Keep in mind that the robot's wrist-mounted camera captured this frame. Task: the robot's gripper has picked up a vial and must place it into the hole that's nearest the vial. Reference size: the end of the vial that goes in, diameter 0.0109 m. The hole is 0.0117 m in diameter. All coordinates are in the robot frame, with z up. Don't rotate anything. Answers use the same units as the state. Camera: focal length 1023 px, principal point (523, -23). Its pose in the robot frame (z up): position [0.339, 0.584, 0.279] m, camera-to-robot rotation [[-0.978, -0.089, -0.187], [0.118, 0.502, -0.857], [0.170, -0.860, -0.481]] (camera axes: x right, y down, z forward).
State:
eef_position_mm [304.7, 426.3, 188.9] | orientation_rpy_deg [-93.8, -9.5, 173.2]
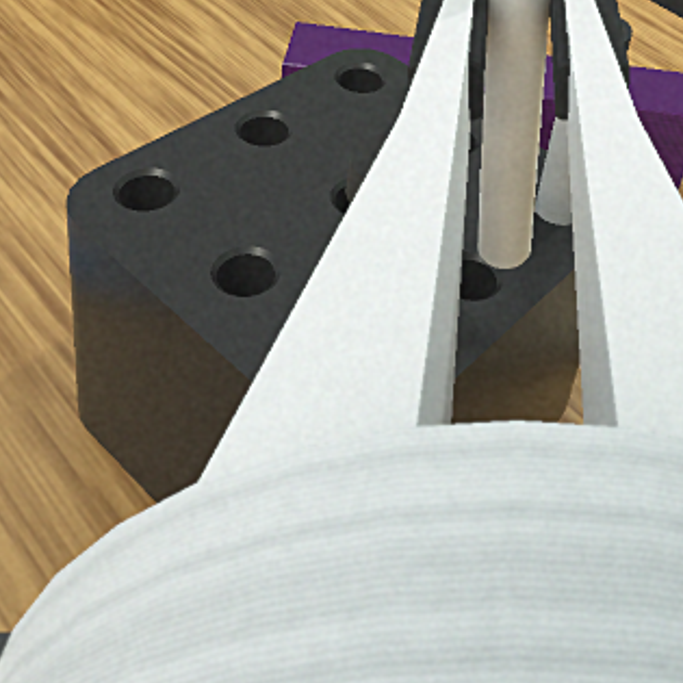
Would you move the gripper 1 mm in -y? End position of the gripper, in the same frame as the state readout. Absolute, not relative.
[304.7, 425.3, 188.9]
